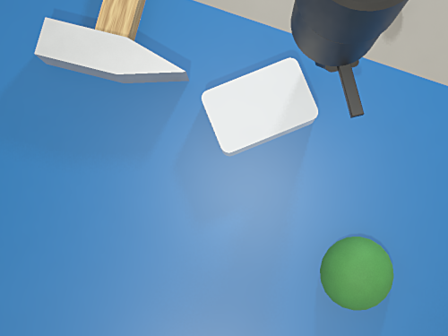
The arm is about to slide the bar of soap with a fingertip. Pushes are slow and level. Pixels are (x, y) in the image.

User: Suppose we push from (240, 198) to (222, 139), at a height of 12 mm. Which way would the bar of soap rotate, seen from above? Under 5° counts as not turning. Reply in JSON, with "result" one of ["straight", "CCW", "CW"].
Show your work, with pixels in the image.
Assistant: In the image, it goes mostly up.
The center of mass is at (259, 107).
The push's line passes left of the center of mass.
Pushing up, left of the center of mass, turns it clockwise.
Answer: {"result": "CW"}
